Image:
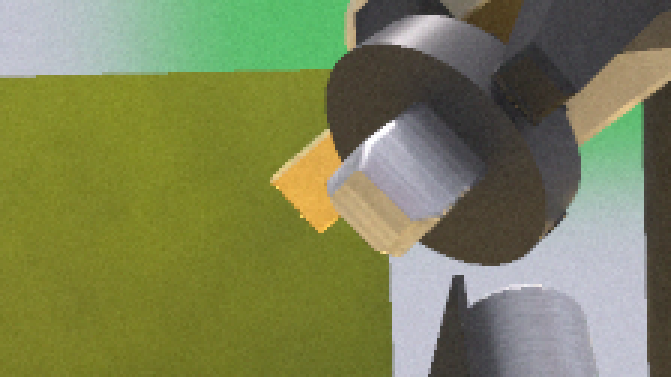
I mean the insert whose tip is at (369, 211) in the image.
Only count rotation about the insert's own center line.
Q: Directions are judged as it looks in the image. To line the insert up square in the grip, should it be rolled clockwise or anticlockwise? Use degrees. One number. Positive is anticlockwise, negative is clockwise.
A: -6

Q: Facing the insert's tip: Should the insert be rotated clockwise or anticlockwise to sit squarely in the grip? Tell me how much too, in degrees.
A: 6° clockwise

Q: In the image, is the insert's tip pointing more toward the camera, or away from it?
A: toward

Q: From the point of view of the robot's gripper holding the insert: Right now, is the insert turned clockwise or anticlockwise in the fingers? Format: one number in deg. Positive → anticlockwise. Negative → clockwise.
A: -6
